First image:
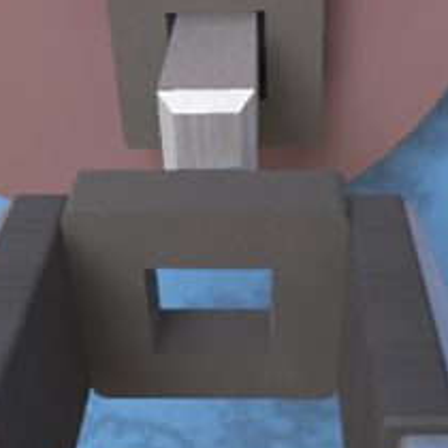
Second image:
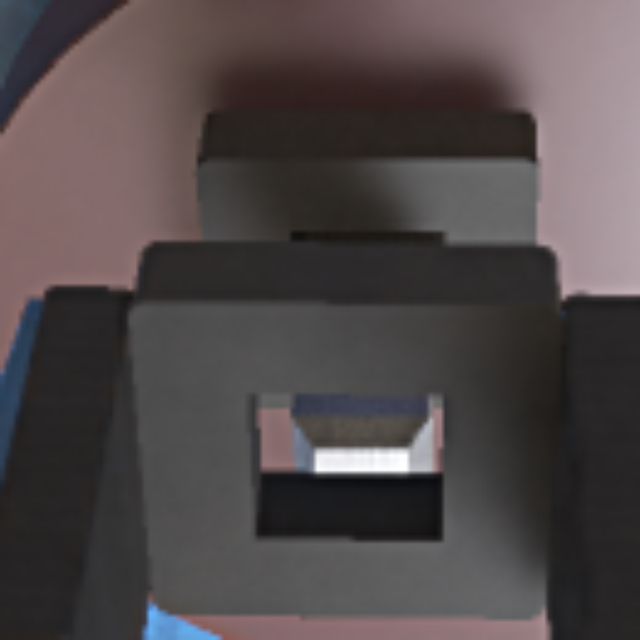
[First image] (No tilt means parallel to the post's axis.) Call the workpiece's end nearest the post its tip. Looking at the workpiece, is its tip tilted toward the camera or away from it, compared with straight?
toward
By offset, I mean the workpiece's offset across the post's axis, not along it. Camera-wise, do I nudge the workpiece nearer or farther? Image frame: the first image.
nearer
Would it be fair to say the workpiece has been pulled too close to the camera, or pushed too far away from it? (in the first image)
pushed
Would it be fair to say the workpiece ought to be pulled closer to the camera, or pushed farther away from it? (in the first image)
pulled
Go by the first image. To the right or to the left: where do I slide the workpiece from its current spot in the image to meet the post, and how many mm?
To the left, 2 mm
